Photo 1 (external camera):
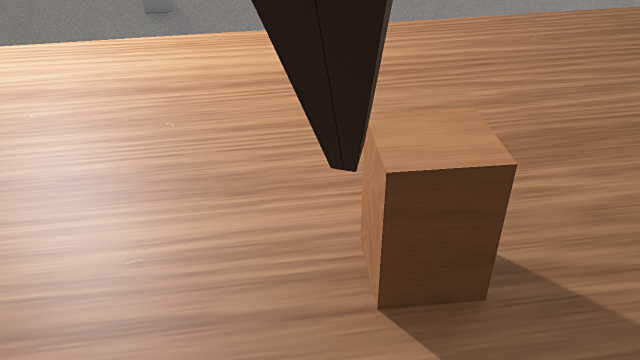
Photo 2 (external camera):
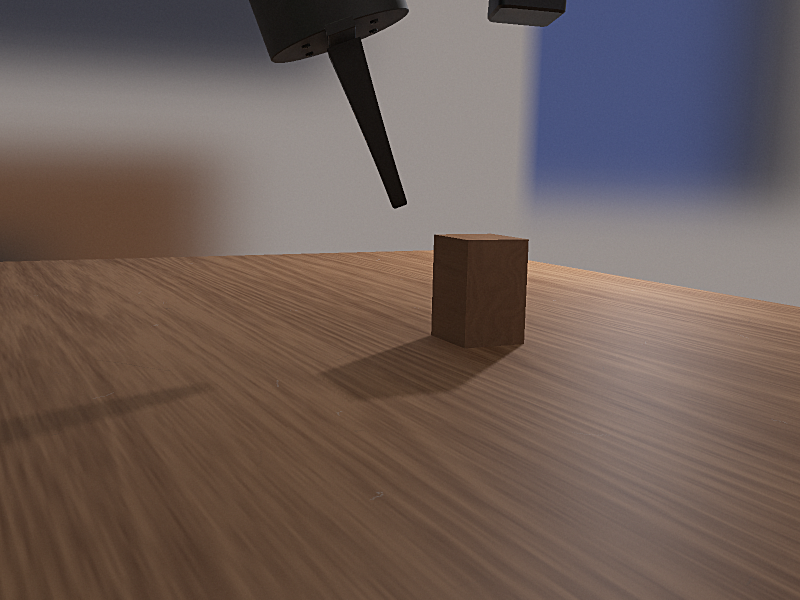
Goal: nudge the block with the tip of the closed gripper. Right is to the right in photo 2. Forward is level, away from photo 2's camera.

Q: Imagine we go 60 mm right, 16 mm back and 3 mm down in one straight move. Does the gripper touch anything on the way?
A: No.
